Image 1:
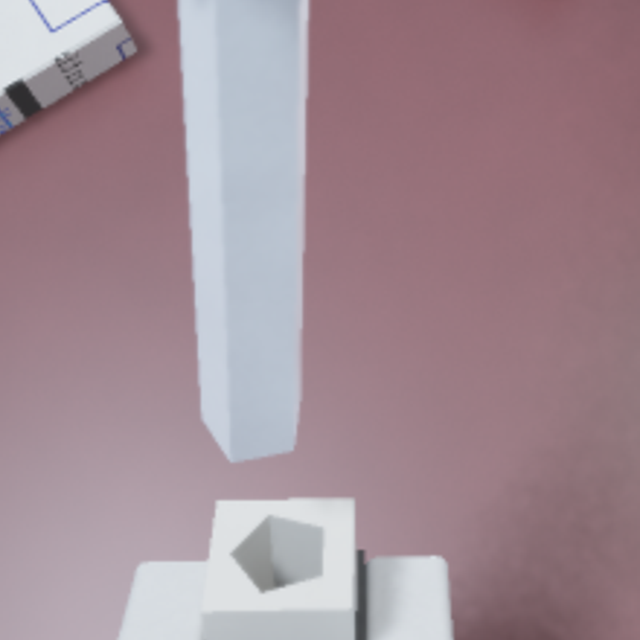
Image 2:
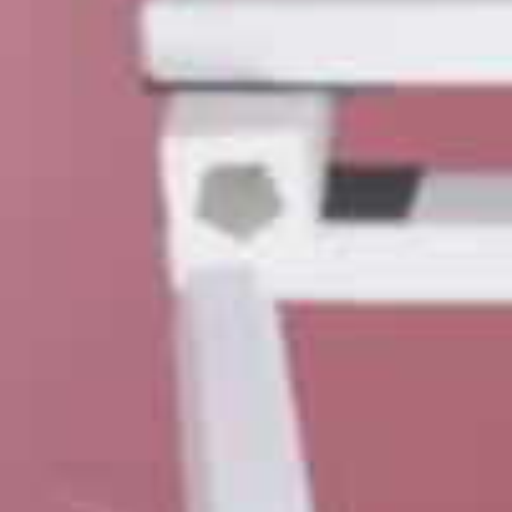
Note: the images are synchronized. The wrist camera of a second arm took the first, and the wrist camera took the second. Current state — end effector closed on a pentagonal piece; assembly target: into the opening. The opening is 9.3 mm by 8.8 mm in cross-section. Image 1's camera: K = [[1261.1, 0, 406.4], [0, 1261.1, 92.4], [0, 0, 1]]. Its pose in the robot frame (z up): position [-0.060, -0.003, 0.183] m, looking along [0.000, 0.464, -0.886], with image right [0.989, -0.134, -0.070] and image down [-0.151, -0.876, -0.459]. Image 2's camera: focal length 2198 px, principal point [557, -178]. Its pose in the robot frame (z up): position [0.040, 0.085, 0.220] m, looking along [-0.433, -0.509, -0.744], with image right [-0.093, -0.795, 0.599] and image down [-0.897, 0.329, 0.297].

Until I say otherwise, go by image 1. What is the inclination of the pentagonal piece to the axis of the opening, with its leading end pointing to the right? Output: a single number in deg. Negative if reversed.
-2

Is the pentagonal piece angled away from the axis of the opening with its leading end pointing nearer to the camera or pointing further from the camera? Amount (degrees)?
Further, 9°

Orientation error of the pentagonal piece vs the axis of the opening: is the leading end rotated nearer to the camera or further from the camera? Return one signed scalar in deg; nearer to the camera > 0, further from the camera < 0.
-9

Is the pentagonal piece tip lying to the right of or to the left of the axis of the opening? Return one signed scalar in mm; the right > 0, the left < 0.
-1.5

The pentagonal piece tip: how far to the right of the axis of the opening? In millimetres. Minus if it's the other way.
-1.5

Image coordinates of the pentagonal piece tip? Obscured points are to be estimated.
[254, 424]

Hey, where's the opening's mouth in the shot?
[281, 552]

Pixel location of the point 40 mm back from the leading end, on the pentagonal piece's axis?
[248, 53]

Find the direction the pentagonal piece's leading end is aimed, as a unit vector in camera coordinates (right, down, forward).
[-0.06, 0.79, 0.61]

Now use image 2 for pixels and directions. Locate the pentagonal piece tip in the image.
[223, 302]

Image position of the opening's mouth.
[238, 200]

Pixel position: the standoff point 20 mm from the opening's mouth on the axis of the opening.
[217, 311]

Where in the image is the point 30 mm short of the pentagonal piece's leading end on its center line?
[246, 481]

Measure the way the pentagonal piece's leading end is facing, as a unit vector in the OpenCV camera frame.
[-0.20, -0.24, 0.95]

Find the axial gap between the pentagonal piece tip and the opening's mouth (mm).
15.9 mm

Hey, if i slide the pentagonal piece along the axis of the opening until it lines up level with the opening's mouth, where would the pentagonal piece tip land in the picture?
[240, 214]

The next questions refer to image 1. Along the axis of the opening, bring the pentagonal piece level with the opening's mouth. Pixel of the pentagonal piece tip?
[265, 552]

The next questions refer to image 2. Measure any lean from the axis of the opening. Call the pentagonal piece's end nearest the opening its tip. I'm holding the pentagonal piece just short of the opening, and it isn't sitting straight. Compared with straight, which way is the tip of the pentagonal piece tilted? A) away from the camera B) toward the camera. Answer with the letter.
A

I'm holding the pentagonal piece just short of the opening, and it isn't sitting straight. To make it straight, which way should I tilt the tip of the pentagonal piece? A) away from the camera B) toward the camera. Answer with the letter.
B
